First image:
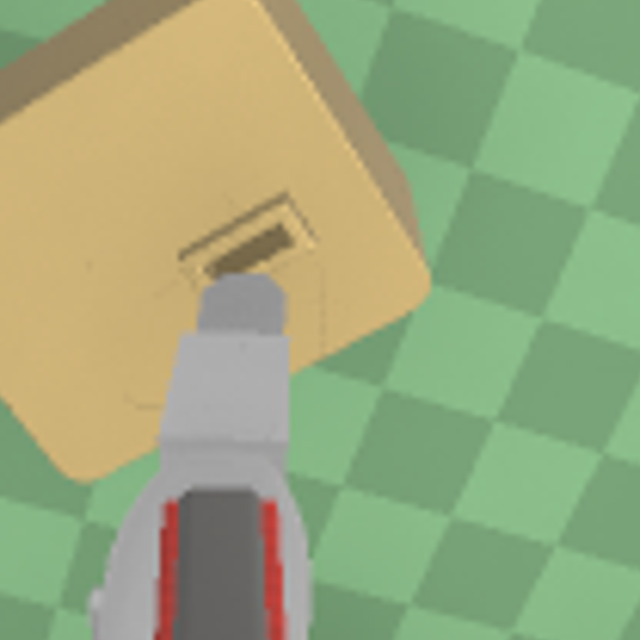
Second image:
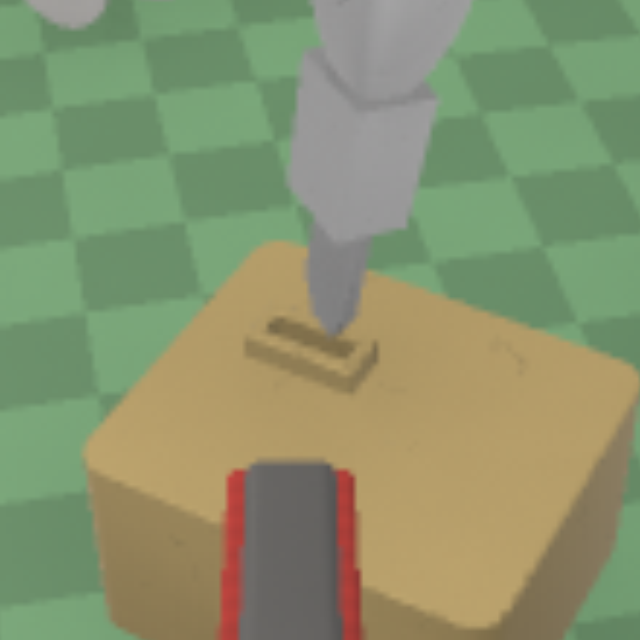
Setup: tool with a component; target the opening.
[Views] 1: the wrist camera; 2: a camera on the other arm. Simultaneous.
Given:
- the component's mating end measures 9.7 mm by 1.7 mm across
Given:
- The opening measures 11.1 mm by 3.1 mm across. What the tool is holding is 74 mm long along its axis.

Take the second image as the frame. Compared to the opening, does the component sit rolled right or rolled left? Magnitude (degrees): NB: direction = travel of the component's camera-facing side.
Left, 32 deg
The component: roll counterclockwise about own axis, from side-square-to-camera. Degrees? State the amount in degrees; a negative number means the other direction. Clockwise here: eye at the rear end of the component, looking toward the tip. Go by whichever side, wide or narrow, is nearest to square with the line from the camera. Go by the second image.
+36
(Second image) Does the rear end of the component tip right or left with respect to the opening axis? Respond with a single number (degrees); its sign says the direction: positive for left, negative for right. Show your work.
Tip at x=324, y=324
30 mm back along its center line: x=361, y=123
If it were straight, that would be at x=322, y=124
The difference has a component of 39.0 px right
At about 8.96 px/mm, that's 39.0 / 8.96 = 4.4 mm
Its rear end leans asin(4.4 / 30) = 8° that way, so its tip points left
Final answer: -8
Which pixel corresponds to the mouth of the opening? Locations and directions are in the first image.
x=247, y=256
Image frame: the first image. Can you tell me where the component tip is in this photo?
x=247, y=275
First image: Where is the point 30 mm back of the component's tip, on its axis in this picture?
x=228, y=435
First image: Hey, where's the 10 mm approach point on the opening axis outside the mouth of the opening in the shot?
x=246, y=294
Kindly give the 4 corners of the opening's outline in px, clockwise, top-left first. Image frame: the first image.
x=200, y=268, x=280, y=223, x=294, y=244, x=214, y=288
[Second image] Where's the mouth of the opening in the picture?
x=310, y=336
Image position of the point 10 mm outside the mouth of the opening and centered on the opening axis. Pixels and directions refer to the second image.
x=309, y=274
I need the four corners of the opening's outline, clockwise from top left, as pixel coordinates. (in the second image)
x=278, y=314, x=356, y=343, x=344, y=358, x=265, y=329
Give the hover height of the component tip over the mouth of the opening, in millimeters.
1.1 mm
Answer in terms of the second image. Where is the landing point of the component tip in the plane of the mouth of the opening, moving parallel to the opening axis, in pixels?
x=324, y=330
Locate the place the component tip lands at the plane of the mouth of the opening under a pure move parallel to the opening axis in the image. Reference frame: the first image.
x=247, y=271
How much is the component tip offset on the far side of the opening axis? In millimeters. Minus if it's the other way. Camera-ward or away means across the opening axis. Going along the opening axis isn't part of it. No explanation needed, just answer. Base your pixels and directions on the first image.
+1.9
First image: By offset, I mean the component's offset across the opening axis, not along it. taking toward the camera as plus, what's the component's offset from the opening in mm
-1.9 mm
